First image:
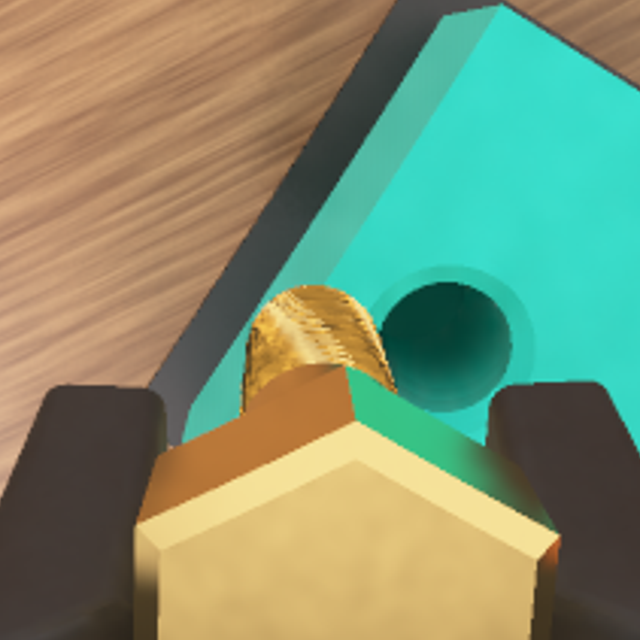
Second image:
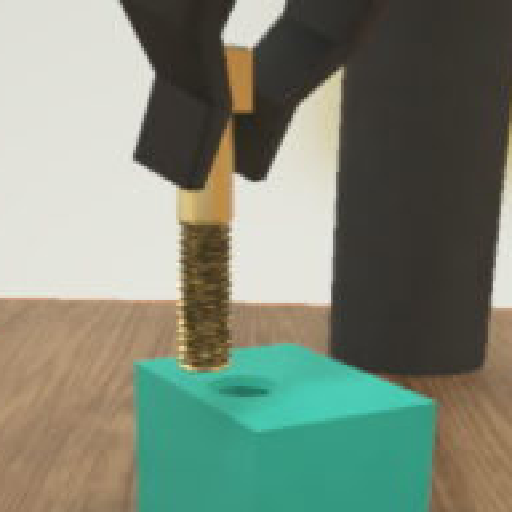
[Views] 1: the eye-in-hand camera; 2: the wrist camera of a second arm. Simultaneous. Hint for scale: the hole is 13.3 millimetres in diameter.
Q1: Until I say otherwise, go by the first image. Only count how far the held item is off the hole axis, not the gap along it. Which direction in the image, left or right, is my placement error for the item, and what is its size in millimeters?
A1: Left, 13 mm
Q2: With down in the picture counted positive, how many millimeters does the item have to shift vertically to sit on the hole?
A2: 3 mm
